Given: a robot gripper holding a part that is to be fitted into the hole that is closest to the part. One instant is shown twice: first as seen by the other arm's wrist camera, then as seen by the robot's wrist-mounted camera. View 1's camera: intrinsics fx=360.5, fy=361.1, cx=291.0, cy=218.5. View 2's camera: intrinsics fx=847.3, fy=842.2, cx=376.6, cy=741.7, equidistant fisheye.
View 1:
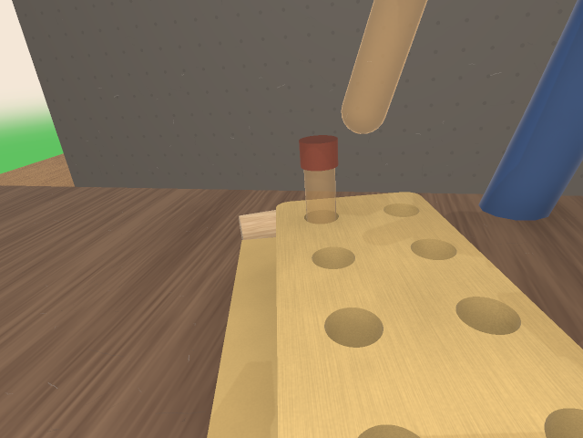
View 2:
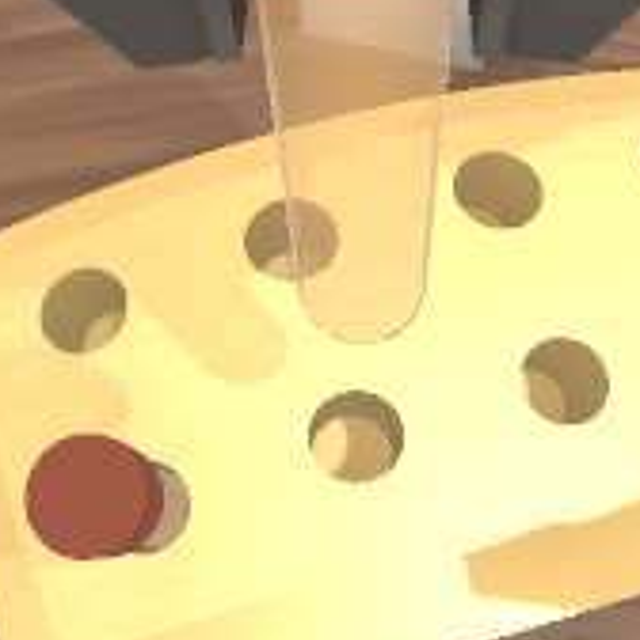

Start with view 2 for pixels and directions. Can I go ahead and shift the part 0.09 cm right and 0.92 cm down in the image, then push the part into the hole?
No. Swing the part's top 3° right and 18° down in the image, pivoting on its leading end. Then make that move, and slide it straight in.
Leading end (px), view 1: (356,132)
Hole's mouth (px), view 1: (333,257)
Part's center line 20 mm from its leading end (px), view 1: (376,72)
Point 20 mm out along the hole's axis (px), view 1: (332,212)
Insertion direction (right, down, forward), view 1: [0.07, 0.91, 0.41]
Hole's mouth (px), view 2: (356,436)
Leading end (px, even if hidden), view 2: (363,317)
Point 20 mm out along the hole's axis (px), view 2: (360,421)
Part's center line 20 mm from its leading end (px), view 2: (360,217)
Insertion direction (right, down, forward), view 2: [-0.06, -0.23, 0.97]
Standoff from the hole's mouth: 5.02 cm
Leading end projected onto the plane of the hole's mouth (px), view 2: (351,388)
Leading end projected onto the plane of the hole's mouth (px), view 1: (356,257)
